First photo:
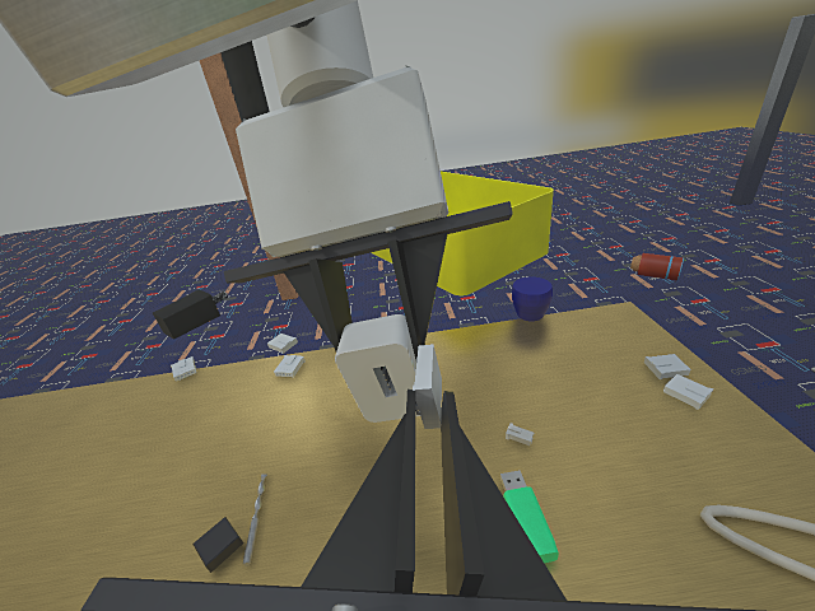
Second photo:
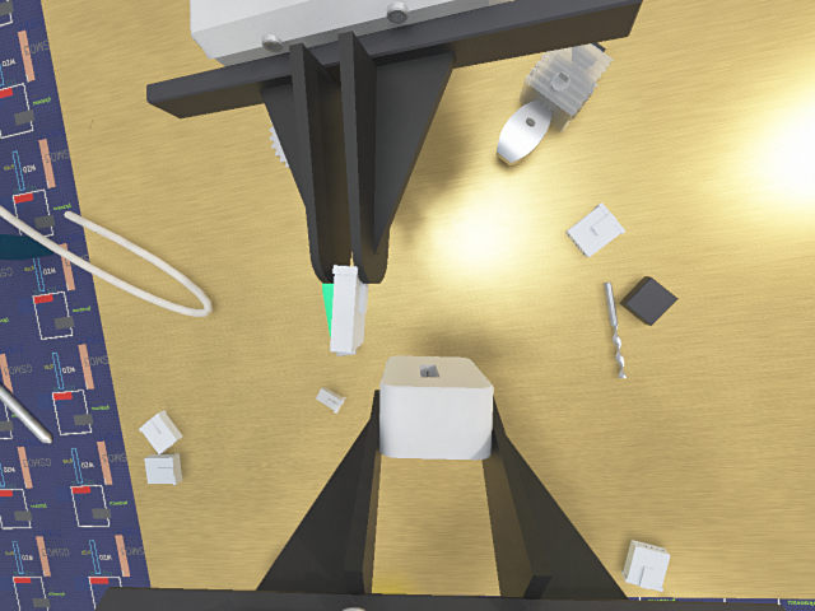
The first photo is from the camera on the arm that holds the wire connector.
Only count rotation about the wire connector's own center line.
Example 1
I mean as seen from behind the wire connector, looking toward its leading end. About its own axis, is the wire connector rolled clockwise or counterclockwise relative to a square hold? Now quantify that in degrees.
Counterclockwise, 15°
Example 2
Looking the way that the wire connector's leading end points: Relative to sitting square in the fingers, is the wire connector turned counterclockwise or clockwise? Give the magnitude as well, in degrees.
Counterclockwise, 15°
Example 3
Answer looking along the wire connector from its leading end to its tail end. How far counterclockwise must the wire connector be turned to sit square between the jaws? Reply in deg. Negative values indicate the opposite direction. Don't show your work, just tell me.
15
